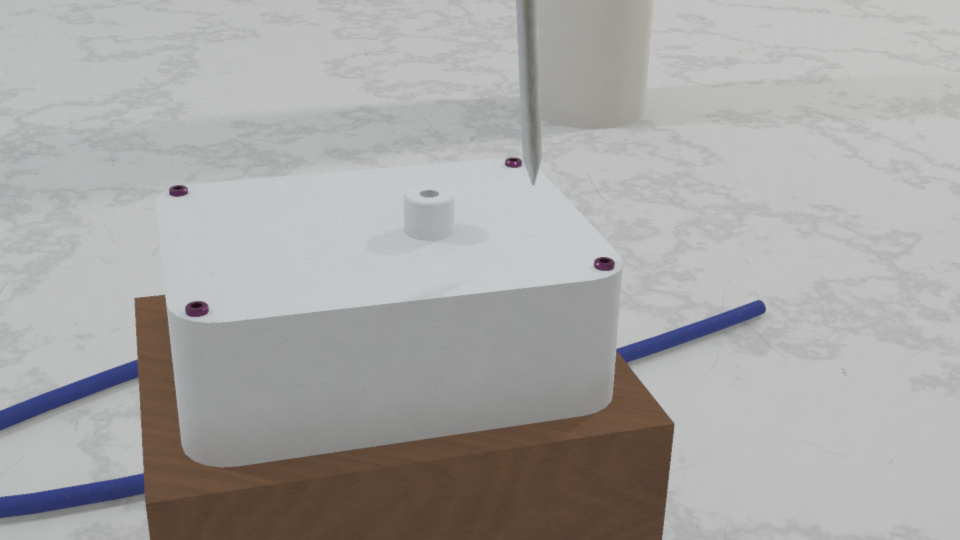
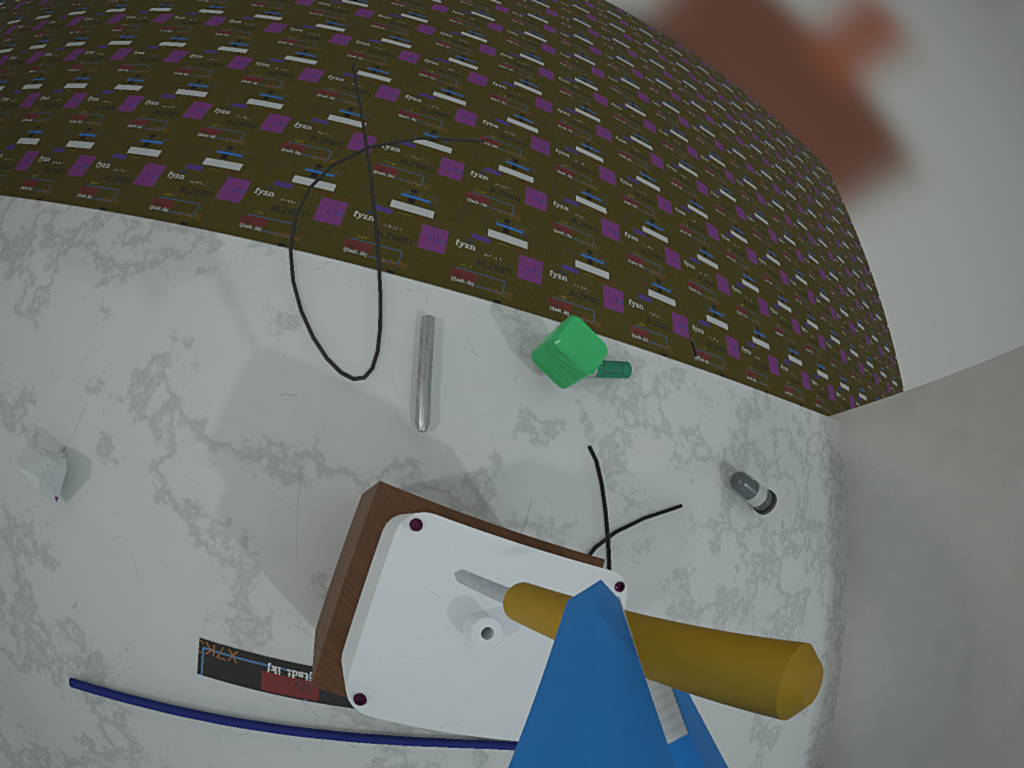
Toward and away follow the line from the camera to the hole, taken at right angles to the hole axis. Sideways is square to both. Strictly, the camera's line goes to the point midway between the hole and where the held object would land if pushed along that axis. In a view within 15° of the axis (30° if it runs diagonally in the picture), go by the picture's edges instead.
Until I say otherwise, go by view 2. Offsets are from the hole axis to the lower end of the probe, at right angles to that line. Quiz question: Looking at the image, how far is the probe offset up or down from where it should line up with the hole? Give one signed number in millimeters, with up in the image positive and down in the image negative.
+12.1 mm
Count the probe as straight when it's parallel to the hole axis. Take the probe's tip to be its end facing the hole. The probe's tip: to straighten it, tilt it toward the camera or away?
Away, by 4°.
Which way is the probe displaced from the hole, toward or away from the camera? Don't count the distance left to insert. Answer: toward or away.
toward
